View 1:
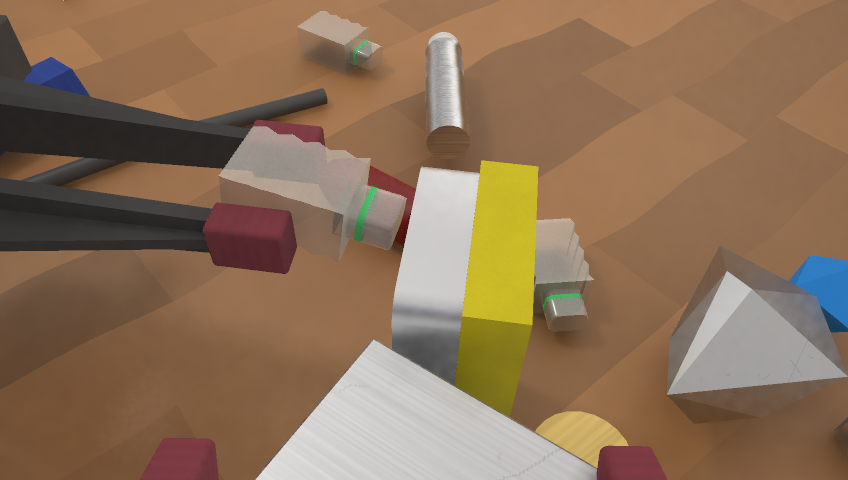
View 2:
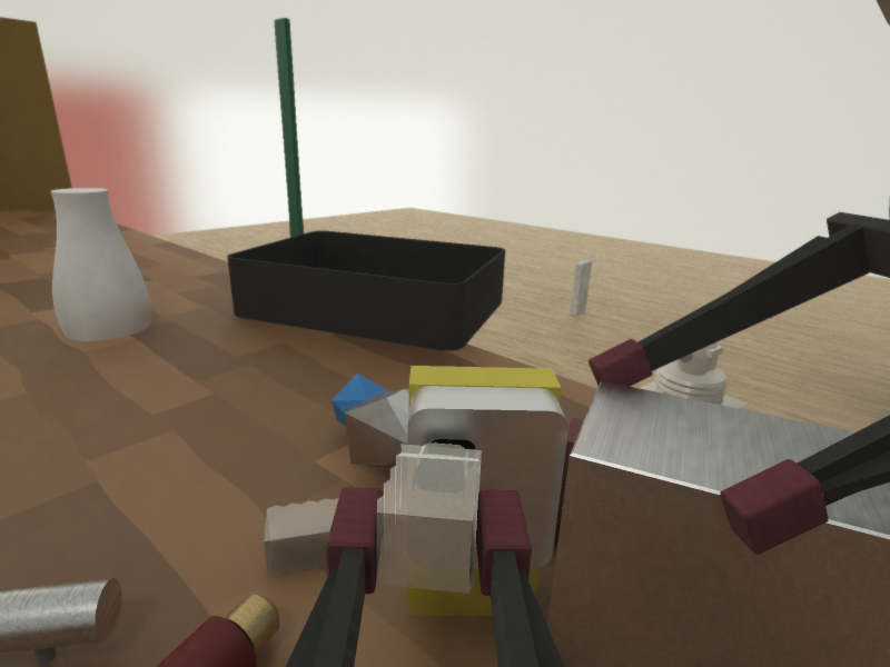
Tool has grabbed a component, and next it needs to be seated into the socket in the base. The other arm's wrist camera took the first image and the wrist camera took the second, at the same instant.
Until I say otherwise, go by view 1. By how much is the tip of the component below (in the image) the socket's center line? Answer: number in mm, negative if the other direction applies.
-2.3

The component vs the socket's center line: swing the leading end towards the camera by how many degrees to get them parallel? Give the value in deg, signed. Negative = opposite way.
1.4

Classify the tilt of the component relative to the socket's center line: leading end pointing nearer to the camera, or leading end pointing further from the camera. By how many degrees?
further, 1.4°

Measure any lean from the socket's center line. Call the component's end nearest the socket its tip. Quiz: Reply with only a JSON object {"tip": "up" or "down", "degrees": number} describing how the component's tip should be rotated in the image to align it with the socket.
{"tip": "up", "degrees": 10.4}

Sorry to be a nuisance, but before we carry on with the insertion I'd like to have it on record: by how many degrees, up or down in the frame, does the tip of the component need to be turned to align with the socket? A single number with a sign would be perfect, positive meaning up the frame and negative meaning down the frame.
+10.4°
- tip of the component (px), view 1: (398, 223)
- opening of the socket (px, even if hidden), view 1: (414, 236)
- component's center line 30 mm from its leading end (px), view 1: (269, 184)
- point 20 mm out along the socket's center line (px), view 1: (325, 225)
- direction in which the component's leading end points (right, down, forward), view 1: [0.95, 0.29, -0.05]
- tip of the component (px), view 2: (444, 459)
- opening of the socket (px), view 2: (451, 454)
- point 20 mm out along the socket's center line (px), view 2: (453, 506)
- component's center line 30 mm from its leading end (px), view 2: (428, 528)
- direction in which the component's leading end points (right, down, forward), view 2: [0.11, -0.21, 0.97]
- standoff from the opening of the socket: 4.0 mm
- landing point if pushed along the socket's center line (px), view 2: (444, 450)
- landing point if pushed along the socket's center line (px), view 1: (416, 225)

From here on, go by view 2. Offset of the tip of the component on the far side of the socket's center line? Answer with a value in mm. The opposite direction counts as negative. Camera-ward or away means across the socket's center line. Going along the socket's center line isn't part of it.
-1.4

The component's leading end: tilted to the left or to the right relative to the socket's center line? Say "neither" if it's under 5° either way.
right

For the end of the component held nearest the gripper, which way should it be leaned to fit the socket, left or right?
right
